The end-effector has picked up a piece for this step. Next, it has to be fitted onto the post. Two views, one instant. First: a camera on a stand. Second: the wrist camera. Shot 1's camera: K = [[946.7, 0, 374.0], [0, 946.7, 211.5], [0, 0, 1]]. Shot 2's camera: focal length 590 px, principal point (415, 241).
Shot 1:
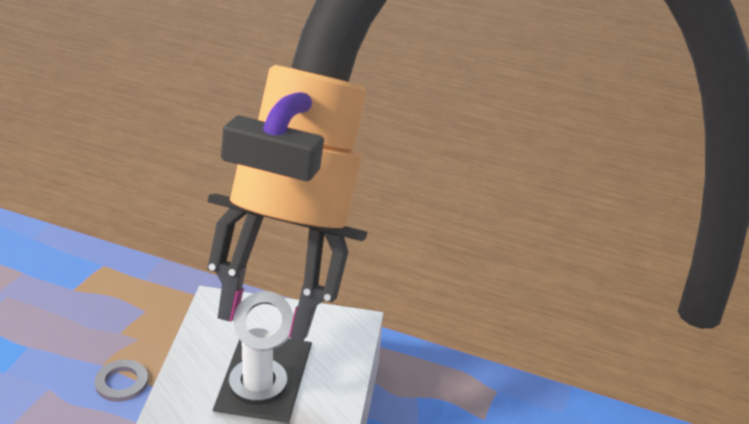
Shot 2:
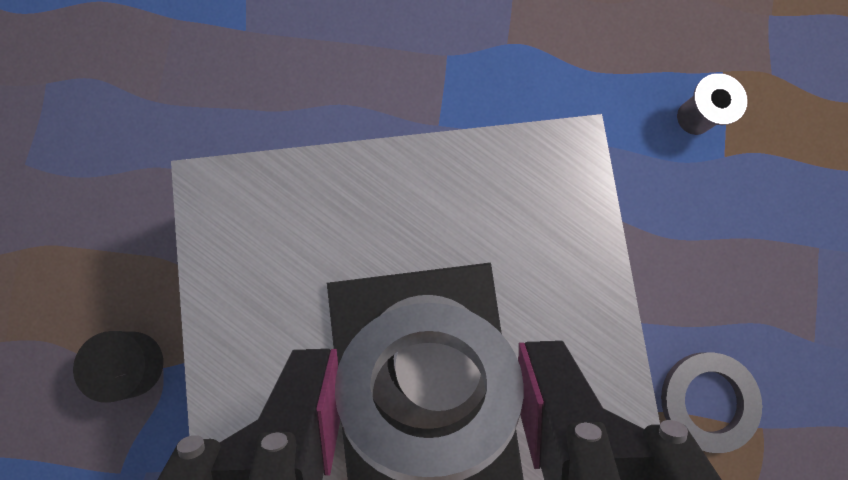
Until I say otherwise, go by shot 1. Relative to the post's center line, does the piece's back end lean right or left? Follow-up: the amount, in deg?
7 degrees left

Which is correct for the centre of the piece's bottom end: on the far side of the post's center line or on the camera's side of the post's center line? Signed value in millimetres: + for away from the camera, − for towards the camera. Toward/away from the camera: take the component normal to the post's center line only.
+3.7

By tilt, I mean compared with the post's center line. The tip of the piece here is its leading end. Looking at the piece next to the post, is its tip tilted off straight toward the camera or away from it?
Its tip is tilted off away from the camera.

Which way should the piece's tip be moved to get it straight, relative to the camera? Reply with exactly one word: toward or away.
toward

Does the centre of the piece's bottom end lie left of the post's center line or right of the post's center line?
Right

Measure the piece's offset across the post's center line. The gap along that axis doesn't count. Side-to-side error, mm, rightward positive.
5.1 mm
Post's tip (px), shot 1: (257, 338)
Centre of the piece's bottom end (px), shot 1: (264, 321)
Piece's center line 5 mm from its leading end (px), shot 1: (263, 320)
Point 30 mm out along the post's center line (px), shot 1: (256, 307)
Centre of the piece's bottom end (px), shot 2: (429, 392)
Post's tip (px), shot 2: (438, 366)
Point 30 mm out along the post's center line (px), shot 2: (450, 373)
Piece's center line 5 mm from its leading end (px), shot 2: (428, 382)
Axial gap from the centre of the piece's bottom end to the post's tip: 12.6 mm
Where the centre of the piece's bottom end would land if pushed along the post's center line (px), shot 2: (425, 387)
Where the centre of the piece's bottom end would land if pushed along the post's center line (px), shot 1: (264, 334)

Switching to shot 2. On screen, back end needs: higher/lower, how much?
Lower, 31°

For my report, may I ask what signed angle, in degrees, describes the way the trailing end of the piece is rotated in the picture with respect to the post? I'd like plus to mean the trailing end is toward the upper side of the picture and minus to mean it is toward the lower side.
+31°

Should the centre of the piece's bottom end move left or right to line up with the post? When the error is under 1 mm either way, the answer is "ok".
Right

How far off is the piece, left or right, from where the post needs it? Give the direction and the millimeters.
3.4 mm left
